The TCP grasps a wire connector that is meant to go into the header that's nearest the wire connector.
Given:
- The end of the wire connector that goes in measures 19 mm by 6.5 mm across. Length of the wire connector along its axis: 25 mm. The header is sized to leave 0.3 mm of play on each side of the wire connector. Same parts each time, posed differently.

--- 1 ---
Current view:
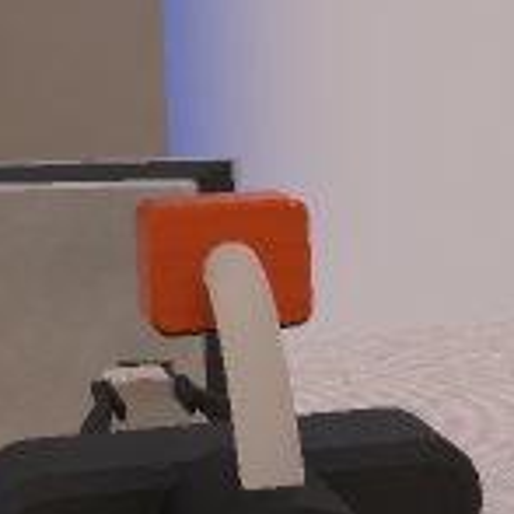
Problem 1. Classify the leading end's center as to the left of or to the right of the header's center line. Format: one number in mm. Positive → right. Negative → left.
0.3
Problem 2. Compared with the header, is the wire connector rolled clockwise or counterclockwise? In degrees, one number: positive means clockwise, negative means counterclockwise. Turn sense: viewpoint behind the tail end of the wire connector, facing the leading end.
0
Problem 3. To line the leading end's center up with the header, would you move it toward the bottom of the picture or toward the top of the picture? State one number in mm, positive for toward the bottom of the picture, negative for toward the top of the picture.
2.6

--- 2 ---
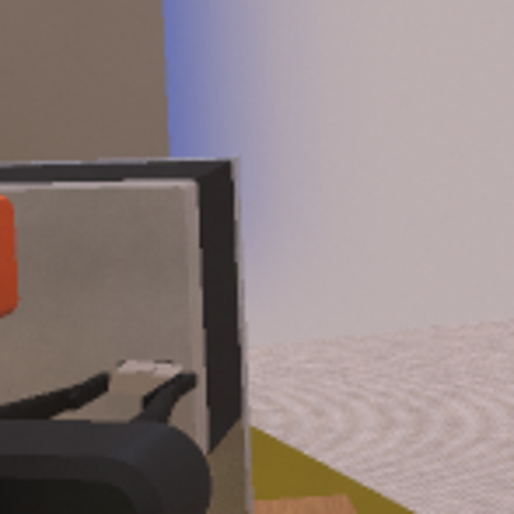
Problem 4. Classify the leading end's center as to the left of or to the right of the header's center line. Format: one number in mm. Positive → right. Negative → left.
5.4
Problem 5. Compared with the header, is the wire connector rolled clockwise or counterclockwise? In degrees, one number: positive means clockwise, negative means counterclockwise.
7
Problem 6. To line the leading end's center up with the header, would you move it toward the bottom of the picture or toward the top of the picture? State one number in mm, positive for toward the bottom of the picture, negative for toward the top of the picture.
2.0
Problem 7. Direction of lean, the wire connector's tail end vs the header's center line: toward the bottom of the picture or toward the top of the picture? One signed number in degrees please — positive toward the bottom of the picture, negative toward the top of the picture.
-2

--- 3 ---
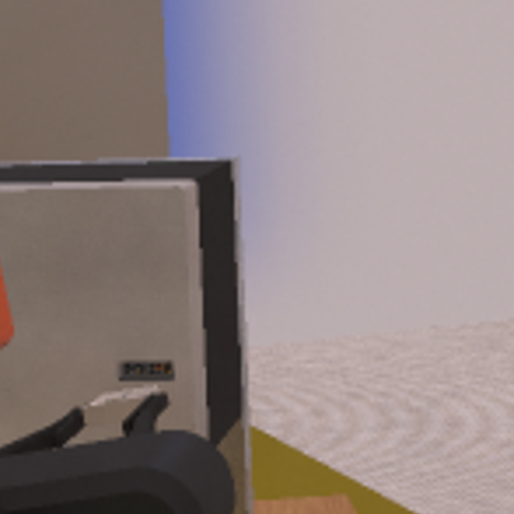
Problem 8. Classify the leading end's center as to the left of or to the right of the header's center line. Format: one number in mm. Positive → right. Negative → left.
0.3
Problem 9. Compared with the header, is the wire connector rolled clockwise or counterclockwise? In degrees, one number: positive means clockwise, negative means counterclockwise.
-9
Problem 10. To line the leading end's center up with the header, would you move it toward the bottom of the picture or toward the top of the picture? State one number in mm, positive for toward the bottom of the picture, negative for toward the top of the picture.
-4.8
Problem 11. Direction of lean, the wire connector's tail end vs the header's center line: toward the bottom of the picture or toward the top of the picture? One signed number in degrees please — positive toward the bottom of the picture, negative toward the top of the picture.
-2

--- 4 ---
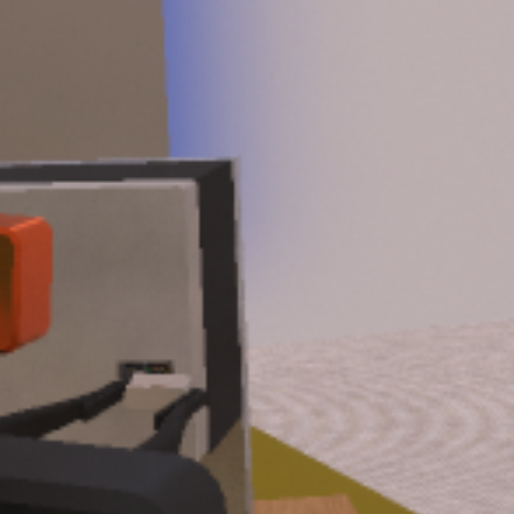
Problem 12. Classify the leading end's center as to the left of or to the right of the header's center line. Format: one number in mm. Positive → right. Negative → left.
8.1
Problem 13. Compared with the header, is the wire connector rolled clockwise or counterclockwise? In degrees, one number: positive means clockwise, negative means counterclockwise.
5
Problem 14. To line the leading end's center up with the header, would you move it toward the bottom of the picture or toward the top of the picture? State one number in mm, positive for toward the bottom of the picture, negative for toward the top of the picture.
-1.6
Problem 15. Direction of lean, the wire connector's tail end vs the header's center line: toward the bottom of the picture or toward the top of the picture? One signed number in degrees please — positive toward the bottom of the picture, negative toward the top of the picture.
-1

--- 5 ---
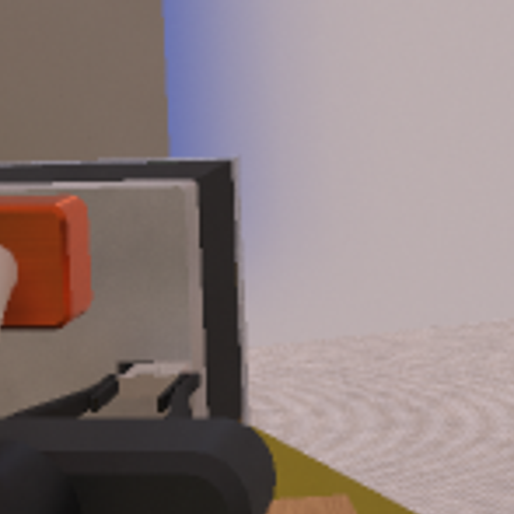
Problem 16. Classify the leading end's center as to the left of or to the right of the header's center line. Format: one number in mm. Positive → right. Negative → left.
6.8
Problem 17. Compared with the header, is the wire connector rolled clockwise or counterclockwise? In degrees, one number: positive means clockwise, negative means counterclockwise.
-2
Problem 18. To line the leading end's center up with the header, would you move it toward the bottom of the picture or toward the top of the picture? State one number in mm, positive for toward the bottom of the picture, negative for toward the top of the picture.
0.6
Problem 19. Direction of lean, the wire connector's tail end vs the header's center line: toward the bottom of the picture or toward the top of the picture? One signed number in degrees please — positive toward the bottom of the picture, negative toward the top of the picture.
0

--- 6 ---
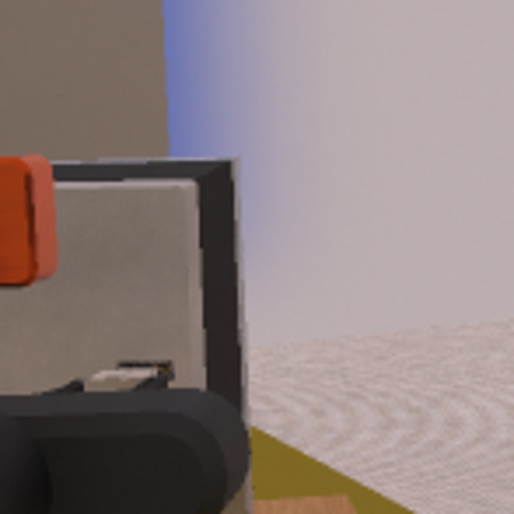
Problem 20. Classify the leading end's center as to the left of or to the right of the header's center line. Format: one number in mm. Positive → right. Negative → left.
-0.2
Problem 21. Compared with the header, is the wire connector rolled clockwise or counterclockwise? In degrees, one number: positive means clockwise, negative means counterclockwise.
-2
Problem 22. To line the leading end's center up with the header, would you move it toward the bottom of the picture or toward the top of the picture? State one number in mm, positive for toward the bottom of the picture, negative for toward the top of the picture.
1.9
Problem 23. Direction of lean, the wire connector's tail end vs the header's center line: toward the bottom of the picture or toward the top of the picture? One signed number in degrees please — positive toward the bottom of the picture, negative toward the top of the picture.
-4

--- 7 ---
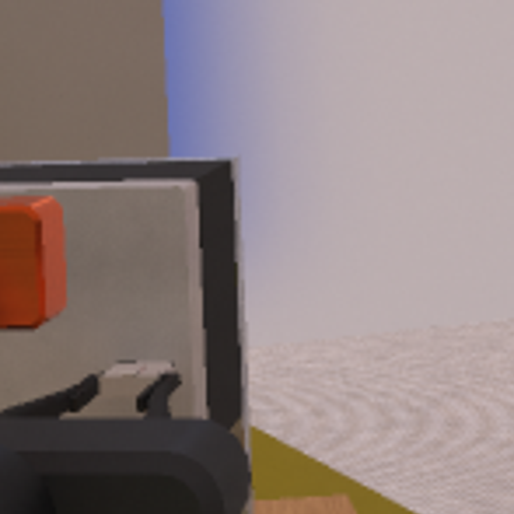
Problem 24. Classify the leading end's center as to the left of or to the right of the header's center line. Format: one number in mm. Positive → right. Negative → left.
0.0
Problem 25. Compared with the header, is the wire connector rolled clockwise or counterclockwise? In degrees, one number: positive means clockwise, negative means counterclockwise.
0
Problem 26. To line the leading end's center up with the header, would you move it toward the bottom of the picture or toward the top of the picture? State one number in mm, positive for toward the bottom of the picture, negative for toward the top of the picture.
0.0
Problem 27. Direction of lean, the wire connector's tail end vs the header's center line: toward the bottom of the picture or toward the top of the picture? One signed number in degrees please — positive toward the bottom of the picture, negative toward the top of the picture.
0
